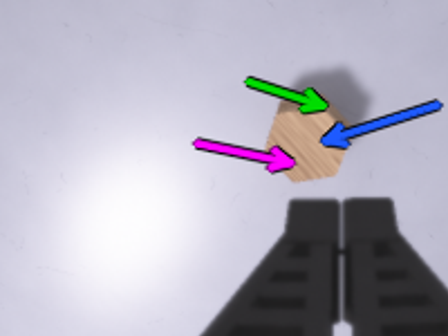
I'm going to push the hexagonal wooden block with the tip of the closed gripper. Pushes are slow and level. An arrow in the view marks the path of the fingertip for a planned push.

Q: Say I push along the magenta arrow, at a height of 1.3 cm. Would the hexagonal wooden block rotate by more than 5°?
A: Yes.
